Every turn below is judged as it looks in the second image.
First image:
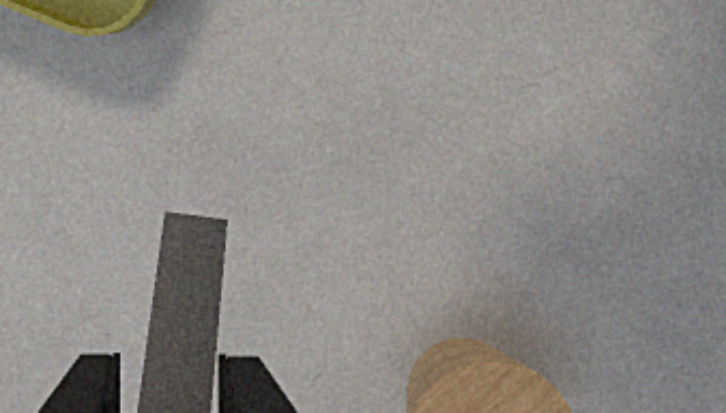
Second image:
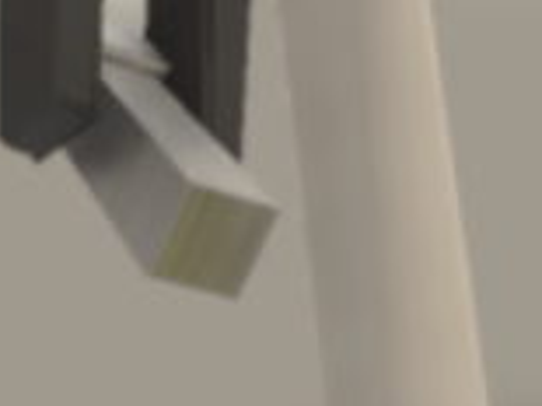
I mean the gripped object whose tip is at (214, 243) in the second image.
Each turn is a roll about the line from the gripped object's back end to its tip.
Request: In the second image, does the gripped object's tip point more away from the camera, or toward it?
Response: toward
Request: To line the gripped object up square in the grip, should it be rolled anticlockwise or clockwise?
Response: clockwise
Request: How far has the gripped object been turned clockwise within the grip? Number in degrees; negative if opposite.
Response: -4.2
